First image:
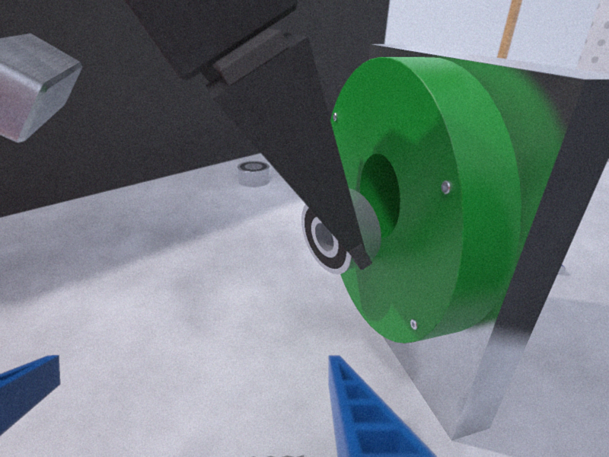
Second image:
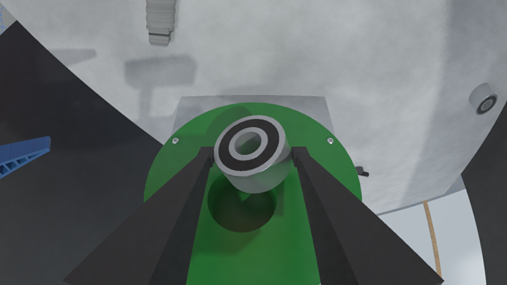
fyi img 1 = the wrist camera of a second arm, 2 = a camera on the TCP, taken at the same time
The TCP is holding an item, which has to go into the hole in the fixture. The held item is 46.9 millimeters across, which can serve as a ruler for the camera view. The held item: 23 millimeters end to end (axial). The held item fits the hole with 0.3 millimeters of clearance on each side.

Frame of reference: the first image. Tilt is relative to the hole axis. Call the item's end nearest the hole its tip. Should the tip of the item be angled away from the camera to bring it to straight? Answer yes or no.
no
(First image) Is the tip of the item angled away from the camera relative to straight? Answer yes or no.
yes
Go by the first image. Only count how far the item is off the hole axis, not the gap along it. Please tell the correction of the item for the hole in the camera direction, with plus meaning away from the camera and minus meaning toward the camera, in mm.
-21.3 mm
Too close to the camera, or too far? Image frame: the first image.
Too far.
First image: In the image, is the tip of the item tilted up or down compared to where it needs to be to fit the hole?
up
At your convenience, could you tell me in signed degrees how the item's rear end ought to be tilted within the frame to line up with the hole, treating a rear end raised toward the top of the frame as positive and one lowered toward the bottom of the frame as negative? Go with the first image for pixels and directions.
+12°
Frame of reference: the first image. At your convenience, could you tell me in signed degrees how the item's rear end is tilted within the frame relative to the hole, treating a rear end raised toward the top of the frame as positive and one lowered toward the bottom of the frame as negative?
-12°
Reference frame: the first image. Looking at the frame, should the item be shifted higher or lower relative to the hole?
Higher
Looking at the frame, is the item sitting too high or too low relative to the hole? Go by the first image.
Too low
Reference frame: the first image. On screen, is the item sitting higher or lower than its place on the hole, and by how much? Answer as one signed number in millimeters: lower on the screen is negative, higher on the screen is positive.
-15.2 mm
